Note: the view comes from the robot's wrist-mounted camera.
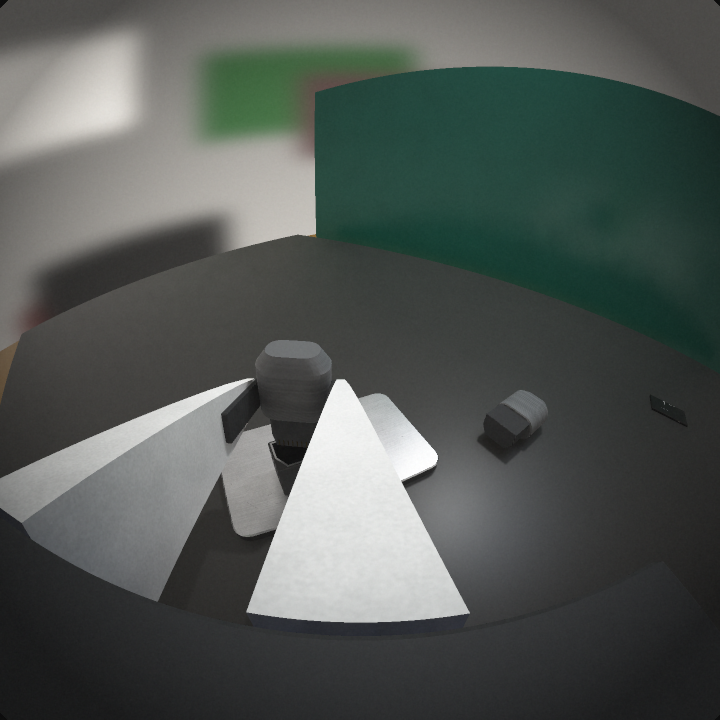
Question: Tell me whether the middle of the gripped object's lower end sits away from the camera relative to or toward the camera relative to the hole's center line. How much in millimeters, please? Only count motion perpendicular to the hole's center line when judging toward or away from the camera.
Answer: Away, 2.6 mm

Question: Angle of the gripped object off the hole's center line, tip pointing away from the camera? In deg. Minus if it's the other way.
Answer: -1

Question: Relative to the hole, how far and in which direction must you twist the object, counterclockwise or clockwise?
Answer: Twist it 26° counterclockwise.

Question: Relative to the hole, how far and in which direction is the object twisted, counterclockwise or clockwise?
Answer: It's twisted 26° clockwise.
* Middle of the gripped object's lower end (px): (297, 435)
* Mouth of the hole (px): (300, 447)
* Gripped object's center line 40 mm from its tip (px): (293, 363)
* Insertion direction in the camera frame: [-0.01, 0.83, 0.55]
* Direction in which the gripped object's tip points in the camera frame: [-0.08, 0.85, 0.53]
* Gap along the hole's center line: 6.1 mm
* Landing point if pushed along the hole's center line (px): (299, 443)
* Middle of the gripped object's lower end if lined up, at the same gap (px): (299, 439)
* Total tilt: 4°
